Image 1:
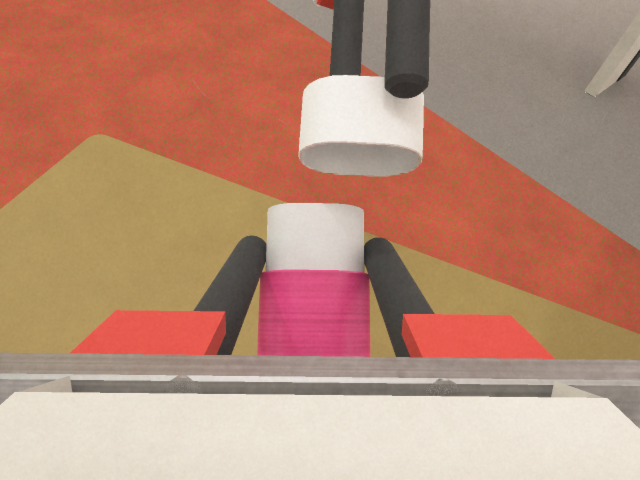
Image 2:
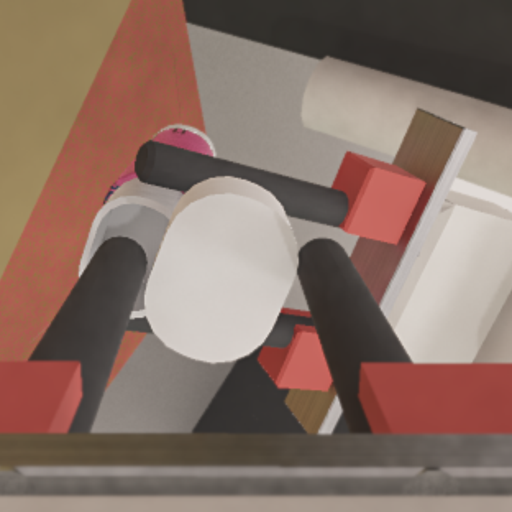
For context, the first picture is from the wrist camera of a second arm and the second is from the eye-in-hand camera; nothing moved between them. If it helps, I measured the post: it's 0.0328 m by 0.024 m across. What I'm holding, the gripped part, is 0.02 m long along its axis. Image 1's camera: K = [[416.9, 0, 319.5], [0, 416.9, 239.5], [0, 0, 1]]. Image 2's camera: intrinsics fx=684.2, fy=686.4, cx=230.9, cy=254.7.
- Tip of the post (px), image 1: (315, 212)
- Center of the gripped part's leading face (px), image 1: (359, 161)
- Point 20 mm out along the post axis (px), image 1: (316, 157)
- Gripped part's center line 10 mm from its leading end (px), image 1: (360, 130)
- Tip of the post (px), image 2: (131, 258)
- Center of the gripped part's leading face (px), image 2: (221, 254)
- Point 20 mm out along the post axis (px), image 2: (116, 288)
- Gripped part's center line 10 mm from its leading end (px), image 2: (220, 267)
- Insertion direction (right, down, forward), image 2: [0.03, -0.32, 0.95]
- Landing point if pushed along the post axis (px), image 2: (222, 240)
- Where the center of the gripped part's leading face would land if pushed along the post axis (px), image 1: (359, 196)
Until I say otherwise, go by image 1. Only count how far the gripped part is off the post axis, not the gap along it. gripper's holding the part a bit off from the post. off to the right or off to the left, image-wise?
to the right
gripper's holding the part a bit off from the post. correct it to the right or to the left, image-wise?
to the left
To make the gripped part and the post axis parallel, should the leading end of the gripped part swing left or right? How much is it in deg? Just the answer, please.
Right, 3°
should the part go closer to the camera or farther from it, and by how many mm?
farther from the camera, 19.2 mm
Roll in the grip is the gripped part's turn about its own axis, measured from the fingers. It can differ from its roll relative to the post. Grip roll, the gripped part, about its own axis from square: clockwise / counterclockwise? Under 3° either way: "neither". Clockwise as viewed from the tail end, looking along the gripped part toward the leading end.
Clockwise
